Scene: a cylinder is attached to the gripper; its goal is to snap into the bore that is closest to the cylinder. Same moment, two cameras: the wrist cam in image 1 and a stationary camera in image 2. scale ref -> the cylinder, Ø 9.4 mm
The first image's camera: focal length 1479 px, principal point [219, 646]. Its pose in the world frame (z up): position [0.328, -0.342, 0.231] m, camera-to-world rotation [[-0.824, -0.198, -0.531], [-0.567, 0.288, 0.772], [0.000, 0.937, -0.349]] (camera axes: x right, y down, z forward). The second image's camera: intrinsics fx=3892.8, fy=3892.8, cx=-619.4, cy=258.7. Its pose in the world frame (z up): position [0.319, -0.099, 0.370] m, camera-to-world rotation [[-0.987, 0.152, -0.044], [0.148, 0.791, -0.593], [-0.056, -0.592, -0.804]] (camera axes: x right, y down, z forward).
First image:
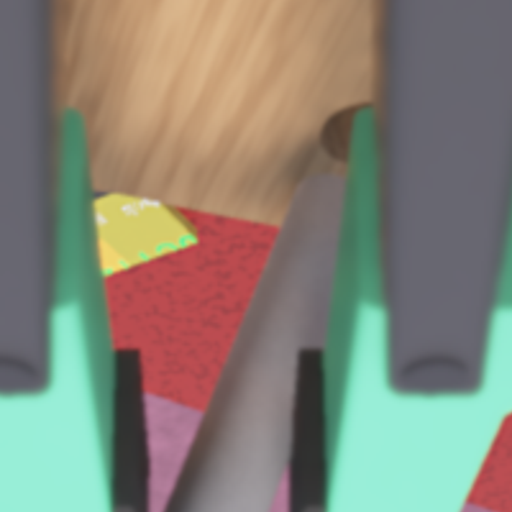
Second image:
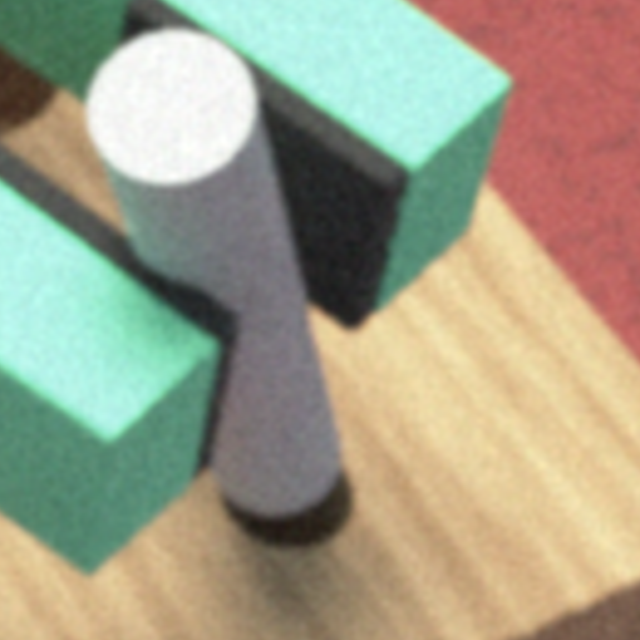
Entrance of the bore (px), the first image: [366, 134]
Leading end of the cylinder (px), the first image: [338, 206]
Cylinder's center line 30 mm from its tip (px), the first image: [240, 449]
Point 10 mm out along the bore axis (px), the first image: [369, 214]
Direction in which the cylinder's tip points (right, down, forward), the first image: [0.34, -0.88, 0.33]
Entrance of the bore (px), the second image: [286, 493]
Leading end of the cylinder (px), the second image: [275, 452]
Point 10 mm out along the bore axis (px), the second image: [305, 417]
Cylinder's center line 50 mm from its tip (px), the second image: [195, 189]
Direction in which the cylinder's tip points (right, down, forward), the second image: [0.30, 0.36, 0.88]
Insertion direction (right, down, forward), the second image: [0.06, 0.59, 0.80]
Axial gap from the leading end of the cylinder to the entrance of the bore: 9.0 mm
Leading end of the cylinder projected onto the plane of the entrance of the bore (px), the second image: [259, 519]
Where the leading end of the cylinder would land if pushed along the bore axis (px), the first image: [335, 135]

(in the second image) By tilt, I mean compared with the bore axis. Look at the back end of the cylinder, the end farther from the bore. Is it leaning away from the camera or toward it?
Toward it

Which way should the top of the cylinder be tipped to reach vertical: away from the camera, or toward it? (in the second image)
away

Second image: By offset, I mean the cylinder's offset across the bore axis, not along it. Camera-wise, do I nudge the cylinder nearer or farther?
farther

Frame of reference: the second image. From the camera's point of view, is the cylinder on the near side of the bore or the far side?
The near side.

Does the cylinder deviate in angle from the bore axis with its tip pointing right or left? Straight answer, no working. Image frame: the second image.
Right

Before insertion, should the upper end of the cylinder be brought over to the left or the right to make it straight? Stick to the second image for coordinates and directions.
right
